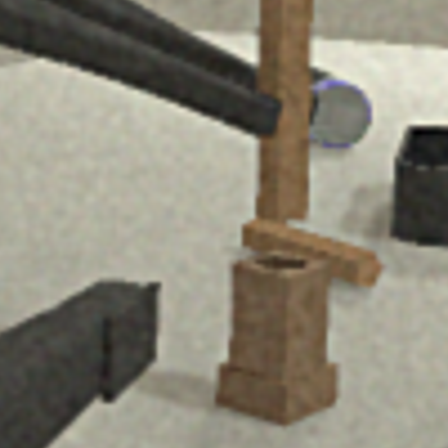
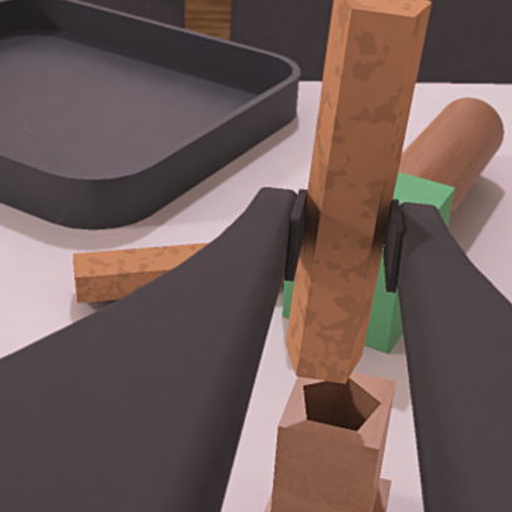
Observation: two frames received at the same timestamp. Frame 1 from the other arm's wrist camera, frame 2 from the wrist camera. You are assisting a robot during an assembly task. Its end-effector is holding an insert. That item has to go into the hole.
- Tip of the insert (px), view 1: (283, 216)
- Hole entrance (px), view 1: (281, 263)
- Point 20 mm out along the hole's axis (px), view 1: (285, 174)
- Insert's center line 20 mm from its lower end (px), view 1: (285, 128)
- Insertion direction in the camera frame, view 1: [-0.06, 0.94, 0.33]
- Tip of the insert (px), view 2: (323, 358)
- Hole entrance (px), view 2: (339, 402)
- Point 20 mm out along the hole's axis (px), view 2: (352, 297)
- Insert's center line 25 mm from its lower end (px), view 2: (347, 214)
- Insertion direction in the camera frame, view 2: [-0.08, 0.86, 0.51]
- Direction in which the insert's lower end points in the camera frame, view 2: [-0.12, 0.85, 0.51]
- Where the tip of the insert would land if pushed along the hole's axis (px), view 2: (317, 407)
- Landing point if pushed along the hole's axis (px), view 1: (281, 258)
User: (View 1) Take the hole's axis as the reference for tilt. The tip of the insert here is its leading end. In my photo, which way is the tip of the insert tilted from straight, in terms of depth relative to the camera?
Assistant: Away from the camera
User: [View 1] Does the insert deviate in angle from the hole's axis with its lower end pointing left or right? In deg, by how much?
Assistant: Right, 1 degree
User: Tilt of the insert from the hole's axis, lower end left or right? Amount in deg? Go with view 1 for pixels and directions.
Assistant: Right, 1 degree
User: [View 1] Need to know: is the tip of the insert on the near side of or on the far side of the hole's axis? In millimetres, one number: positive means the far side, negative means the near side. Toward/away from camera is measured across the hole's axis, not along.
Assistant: 3.7
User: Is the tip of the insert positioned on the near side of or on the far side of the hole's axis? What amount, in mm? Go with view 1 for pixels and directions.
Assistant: Far side, 3.7 mm
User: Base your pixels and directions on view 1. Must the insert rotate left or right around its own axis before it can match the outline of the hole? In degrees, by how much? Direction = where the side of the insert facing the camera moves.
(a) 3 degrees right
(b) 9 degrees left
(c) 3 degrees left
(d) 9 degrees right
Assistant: b
